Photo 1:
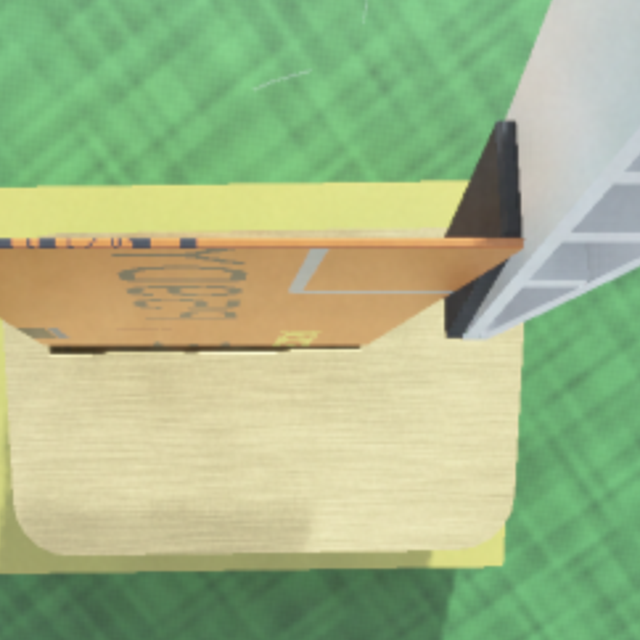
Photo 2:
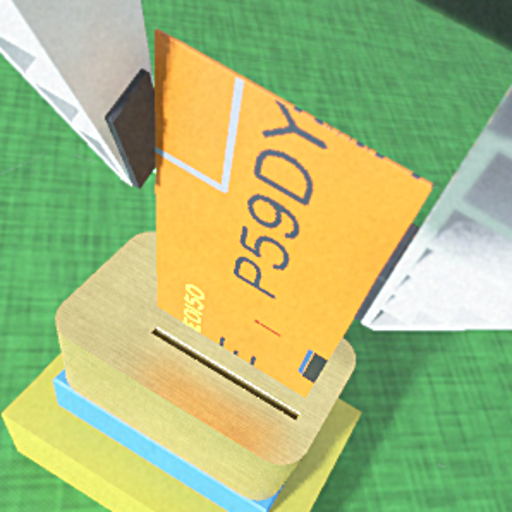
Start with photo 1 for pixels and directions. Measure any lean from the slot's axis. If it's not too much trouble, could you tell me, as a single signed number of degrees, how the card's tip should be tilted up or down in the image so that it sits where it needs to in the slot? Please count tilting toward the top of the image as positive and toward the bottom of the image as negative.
+5°
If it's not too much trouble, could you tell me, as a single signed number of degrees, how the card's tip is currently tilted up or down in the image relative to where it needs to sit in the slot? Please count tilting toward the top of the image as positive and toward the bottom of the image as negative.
-5°
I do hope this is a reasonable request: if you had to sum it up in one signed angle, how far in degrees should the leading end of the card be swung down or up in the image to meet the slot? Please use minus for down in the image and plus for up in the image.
+5°
